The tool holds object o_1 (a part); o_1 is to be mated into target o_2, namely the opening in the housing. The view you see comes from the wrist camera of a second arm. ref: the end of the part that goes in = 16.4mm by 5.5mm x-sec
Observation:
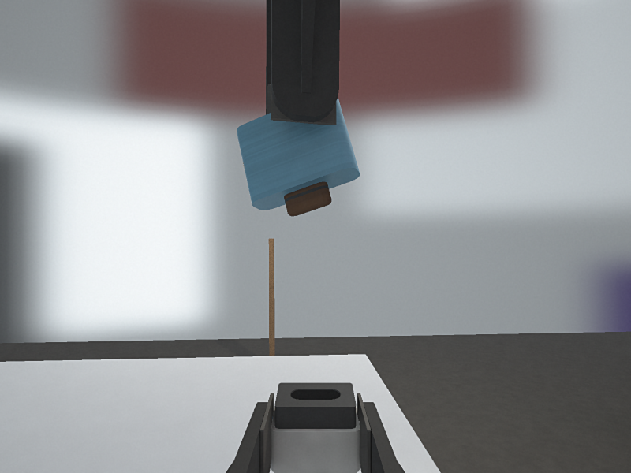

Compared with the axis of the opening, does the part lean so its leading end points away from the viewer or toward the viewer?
Toward

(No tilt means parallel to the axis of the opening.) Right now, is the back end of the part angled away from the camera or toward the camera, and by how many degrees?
Away from the camera, 21 degrees

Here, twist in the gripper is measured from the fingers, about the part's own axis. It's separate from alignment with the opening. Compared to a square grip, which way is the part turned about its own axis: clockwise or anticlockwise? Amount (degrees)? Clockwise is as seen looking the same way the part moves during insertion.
Clockwise, 29 degrees

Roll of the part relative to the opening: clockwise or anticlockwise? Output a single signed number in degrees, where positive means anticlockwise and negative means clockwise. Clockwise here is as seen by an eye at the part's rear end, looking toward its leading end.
-17

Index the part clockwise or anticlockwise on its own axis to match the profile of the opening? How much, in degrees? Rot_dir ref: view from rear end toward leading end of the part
Anticlockwise, 17 degrees

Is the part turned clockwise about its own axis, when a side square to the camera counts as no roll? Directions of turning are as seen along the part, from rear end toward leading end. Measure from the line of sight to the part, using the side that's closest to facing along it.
Yes

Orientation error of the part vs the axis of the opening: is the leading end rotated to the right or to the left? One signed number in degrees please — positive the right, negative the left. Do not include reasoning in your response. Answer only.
13

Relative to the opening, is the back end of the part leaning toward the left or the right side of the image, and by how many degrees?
Toward the left side, 13 degrees
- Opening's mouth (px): [315, 394]
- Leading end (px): [310, 208]
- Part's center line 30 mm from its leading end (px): [291, 132]
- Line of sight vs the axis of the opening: 62 degrees
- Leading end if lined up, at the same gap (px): [315, 208]
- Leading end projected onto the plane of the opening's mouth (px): [310, 393]
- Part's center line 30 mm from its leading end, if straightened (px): [309, 119]
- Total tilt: 25 degrees
